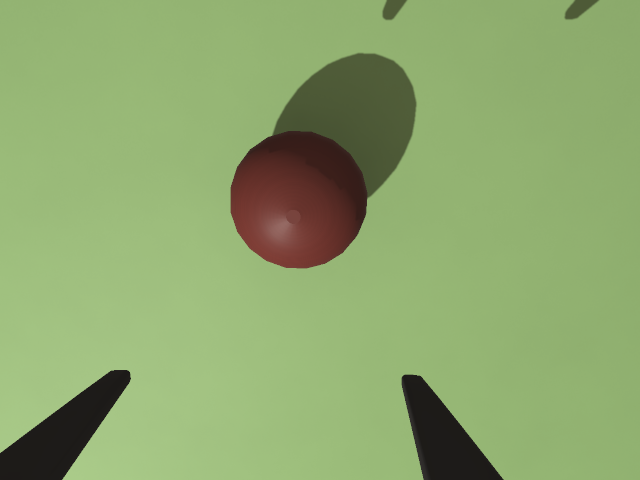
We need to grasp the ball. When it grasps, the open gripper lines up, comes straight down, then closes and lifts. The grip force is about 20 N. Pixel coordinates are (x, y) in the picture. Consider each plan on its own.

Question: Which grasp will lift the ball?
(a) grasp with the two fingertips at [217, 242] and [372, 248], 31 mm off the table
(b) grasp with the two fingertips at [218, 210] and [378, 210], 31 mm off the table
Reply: (b)

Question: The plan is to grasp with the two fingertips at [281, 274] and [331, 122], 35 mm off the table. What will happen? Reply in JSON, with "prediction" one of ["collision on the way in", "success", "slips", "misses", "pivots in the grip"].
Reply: {"prediction": "success"}

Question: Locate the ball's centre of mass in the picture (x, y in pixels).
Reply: [298, 200]
